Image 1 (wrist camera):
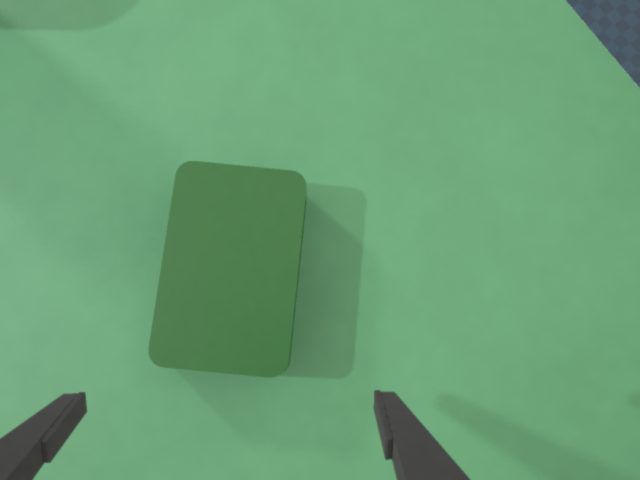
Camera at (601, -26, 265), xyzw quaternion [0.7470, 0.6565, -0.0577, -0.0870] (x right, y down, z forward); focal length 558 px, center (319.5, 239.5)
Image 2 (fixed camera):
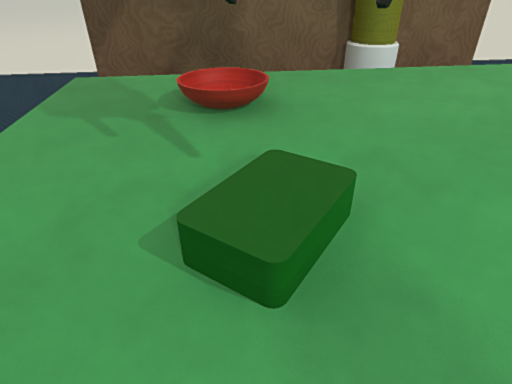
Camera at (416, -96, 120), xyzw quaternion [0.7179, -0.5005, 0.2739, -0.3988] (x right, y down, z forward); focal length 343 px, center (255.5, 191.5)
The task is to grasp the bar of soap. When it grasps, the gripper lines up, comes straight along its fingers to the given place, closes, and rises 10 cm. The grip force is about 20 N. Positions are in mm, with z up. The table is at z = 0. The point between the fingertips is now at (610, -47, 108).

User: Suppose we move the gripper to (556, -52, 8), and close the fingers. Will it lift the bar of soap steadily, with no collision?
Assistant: Yes

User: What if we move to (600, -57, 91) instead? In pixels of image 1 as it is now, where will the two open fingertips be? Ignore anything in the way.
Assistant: (73, 368) and (330, 367)

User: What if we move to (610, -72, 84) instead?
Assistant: (33, 406) and (284, 405)

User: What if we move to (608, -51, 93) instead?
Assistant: (91, 392) and (352, 390)

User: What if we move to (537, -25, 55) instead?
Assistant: (186, 191) and (383, 191)

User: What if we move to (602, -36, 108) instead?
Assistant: (128, 367) and (410, 366)
